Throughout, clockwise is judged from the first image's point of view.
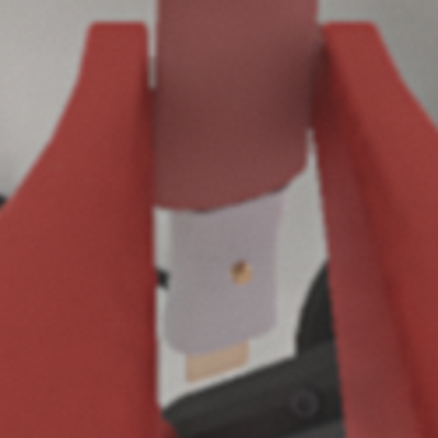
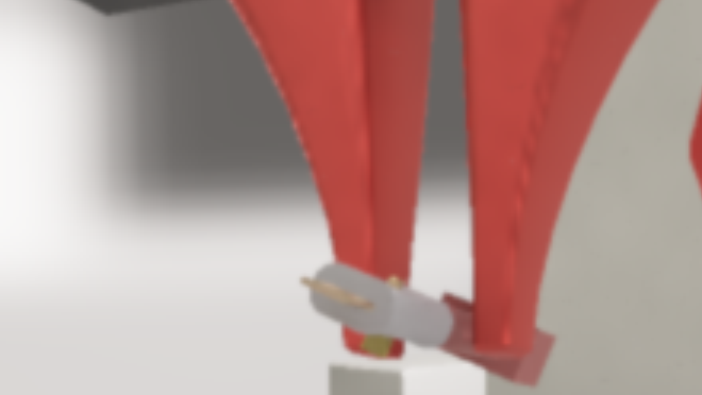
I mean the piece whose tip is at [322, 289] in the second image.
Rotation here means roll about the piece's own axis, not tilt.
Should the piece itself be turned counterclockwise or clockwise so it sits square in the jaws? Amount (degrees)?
Clockwise, 23°
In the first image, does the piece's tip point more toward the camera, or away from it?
Away
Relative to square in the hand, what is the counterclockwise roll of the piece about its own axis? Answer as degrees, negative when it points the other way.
23
